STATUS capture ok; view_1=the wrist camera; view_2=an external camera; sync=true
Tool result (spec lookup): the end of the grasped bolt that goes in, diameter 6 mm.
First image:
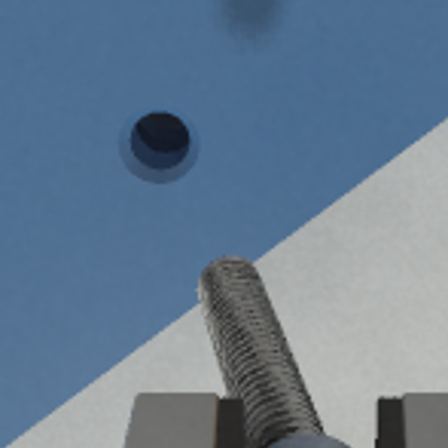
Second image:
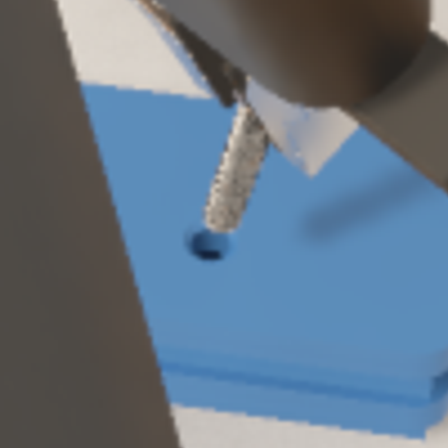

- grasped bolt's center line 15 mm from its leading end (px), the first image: [254, 359]

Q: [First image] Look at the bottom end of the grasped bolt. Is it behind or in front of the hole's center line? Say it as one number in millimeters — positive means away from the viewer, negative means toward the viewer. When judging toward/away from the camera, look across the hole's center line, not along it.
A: 5
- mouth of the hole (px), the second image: [210, 240]
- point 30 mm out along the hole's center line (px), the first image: [121, 259]

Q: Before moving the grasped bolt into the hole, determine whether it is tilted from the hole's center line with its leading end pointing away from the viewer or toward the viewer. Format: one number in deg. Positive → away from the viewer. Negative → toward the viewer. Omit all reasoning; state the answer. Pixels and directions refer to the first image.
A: 3.1

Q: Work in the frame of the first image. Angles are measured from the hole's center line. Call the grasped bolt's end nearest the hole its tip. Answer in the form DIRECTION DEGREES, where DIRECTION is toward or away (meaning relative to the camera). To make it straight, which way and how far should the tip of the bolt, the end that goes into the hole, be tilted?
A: toward 3.1
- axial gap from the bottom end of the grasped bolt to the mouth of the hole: 20 mm
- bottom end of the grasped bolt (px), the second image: [221, 216]
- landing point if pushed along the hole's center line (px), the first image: [239, 206]
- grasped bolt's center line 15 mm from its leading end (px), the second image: [239, 166]

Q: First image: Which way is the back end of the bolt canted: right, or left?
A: It's canted right.

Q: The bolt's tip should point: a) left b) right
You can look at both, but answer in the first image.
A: b
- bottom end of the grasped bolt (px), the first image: [229, 285]

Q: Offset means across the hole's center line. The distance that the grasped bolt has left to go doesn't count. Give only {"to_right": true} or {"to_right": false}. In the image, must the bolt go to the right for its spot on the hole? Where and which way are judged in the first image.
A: {"to_right": false}

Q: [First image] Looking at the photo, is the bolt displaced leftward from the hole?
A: No
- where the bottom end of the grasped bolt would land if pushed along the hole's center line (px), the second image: [217, 295]
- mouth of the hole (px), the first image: [159, 144]

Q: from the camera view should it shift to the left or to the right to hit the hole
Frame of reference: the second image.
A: to the left

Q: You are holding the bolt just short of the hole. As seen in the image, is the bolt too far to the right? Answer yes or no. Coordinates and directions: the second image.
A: Yes
